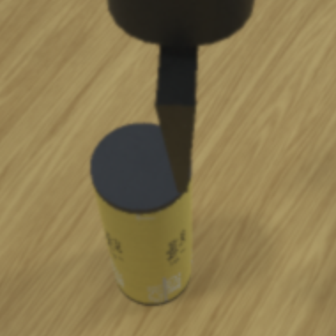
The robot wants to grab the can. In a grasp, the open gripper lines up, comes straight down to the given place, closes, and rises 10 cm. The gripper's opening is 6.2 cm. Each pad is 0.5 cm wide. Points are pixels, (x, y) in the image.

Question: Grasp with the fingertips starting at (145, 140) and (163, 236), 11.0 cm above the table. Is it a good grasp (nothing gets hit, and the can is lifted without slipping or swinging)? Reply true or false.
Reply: true
